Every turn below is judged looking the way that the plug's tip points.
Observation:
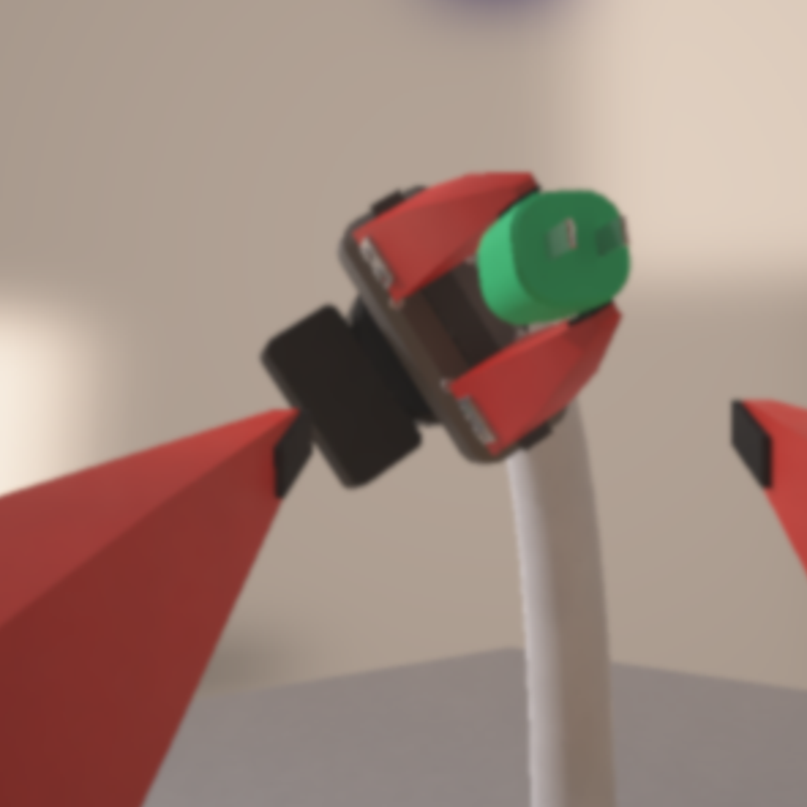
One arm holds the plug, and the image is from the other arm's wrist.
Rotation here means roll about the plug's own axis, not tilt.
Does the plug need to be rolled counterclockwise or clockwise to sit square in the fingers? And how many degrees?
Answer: Clockwise, 26 deg

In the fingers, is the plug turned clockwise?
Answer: No
